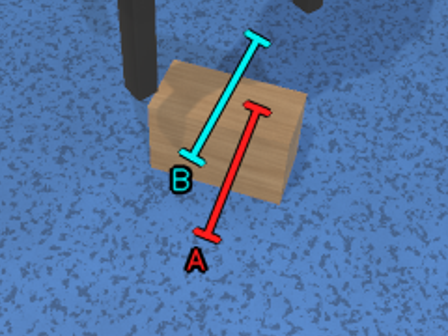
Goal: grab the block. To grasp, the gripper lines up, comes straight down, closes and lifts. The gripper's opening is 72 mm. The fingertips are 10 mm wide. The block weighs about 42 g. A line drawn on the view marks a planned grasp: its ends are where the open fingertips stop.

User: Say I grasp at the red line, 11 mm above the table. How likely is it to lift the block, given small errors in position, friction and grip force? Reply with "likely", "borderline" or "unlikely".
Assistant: likely
